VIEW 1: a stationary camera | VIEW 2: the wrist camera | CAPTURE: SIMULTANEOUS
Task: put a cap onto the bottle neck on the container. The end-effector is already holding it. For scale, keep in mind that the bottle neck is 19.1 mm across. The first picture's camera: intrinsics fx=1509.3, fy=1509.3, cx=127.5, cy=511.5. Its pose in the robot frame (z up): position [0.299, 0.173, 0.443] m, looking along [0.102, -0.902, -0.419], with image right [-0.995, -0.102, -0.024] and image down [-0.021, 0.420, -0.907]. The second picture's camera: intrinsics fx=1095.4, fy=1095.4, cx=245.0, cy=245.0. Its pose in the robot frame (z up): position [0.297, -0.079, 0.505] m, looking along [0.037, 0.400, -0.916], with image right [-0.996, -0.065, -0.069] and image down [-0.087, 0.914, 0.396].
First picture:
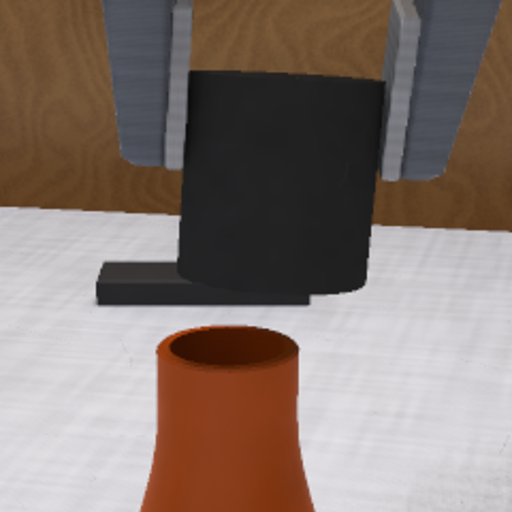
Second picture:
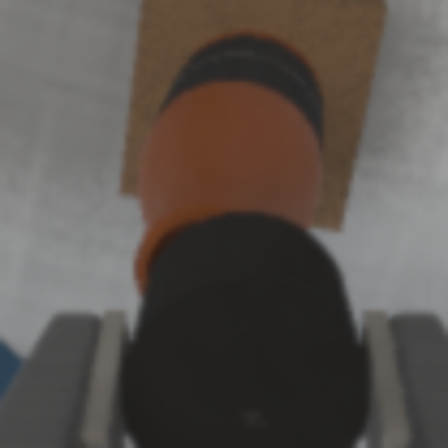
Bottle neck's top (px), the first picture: (227, 346)
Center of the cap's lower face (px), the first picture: (270, 278)
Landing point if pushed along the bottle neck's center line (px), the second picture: (250, 276)
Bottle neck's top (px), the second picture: (206, 275)
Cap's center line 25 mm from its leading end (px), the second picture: (245, 395)
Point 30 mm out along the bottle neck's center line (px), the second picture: (177, 398)
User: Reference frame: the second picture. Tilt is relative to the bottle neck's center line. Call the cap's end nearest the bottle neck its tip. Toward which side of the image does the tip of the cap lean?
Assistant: Left
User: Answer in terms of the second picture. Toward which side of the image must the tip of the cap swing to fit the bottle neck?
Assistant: Right
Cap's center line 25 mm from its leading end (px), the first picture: (286, 80)
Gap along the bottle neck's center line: 0.9 cm
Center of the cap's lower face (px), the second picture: (245, 308)
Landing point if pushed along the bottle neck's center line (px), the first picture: (269, 345)
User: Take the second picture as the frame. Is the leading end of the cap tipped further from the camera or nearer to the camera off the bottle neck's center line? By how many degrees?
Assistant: Further, 7°
